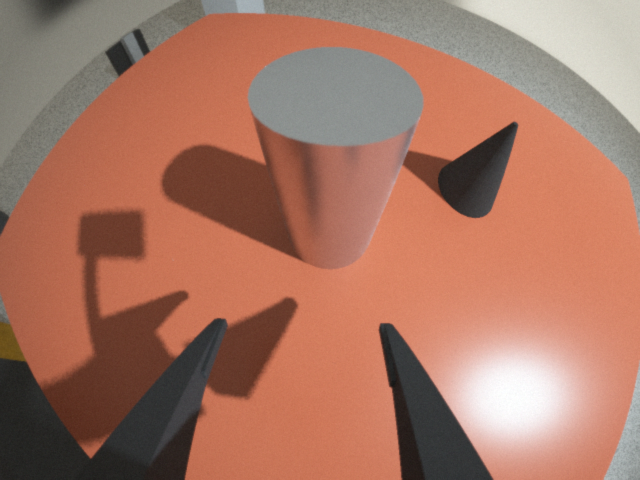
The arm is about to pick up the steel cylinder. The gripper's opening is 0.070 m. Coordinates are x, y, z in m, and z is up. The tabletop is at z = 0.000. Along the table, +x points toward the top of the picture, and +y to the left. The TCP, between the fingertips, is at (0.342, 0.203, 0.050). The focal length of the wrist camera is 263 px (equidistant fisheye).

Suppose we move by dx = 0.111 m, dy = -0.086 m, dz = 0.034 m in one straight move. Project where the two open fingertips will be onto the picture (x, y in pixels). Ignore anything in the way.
(397, 95) and (502, 114)

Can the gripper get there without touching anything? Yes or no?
No

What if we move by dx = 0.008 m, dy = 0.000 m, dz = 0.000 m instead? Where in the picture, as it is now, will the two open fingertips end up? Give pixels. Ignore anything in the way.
(228, 305) and (378, 309)

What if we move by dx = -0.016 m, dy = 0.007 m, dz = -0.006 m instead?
(215, 353) and (361, 361)
